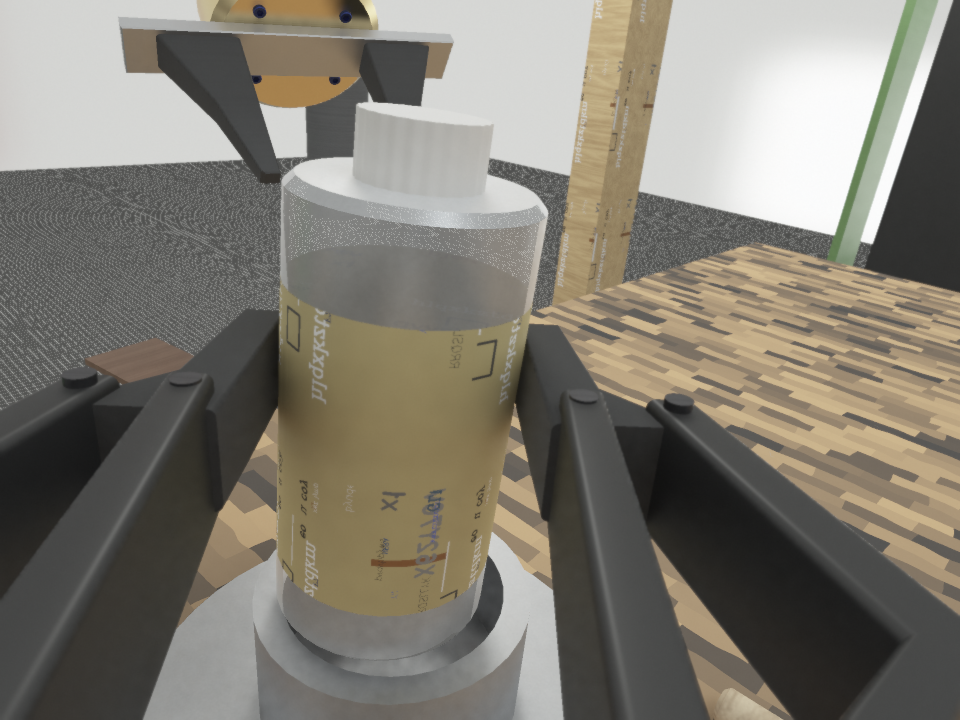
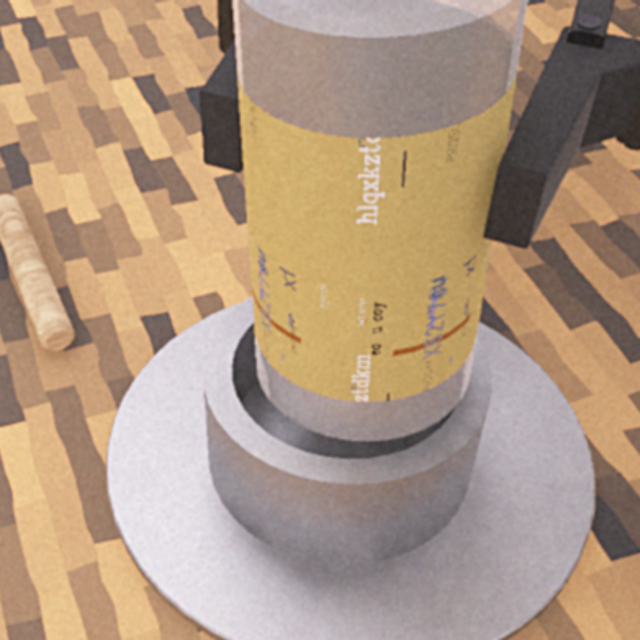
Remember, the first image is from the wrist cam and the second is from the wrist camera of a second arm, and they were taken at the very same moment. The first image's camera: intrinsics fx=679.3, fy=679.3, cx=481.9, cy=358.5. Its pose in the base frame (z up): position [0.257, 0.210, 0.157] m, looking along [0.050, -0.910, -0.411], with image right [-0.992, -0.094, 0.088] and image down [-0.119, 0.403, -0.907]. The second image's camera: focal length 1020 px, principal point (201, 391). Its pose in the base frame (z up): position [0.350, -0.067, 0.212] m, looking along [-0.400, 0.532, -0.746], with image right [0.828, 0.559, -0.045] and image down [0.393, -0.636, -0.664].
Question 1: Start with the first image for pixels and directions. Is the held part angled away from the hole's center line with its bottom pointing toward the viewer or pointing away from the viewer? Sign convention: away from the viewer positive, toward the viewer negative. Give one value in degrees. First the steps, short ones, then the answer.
If it were straight, the held part would be seen about 47° from end-on
It's seen about 47° from end-on
Its back end leans 47 - 47 = 0°
Answer: 0
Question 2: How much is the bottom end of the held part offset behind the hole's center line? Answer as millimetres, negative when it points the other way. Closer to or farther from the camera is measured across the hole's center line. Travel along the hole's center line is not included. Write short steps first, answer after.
The first image: bottom at (380, 584), hole at (395, 585)
The second image: bottom at (362, 366), hole at (345, 368)
Let g be the gap along the axis, d the offset away from the first image's camera, and s the offset to the right in the first image
s ≈ -3.7 mm
In the first image it looks 0.3 mm out along the axis: 0.73 g + 0.68 d + 0.01 s = 0.3
In the second image it looks 0.8 mm out along the axis: 0.68 g - 0.71 d + 0.18 s = 0.8
Solving: g = 1.3 mm, d = -0.9 mm
Answer: -0.9
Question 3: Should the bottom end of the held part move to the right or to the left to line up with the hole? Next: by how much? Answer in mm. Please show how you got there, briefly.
Bottom at (380, 584), hole at (395, 585)
Gap along the axis ≈ 1.2 mm
Pushed straight in, it lands at (380, 587)
Its miss has a component of 15.1 px to the left
Scale that way ≈ 4.11 px/mm
Offset = 15.1 / 4.11 = 3.7 mm
Answer: Right, 3.7 mm
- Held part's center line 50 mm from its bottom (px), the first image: (397, 404)
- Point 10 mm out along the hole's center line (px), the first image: (397, 553)
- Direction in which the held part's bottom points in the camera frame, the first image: [-0.14, 0.90, 0.41]
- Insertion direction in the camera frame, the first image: [-0.09, 0.91, 0.41]
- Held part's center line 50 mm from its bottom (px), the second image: (369, 189)
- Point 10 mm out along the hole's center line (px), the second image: (348, 339)
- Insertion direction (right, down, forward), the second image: [0.04, 0.66, 0.75]
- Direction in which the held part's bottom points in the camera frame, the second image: [0.09, 0.68, 0.73]
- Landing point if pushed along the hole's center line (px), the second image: (361, 370)
